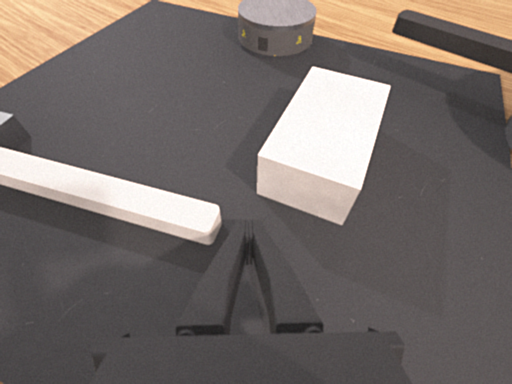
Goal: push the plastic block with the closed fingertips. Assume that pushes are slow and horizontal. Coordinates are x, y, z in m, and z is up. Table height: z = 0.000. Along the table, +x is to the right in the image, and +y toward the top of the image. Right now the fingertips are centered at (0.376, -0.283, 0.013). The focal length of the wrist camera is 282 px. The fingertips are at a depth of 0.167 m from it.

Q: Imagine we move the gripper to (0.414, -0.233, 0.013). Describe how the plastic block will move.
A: It slides along with almost no turn.

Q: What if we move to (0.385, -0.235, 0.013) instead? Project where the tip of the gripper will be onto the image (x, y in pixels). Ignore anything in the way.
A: (262, 171)

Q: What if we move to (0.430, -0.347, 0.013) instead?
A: (364, 358)
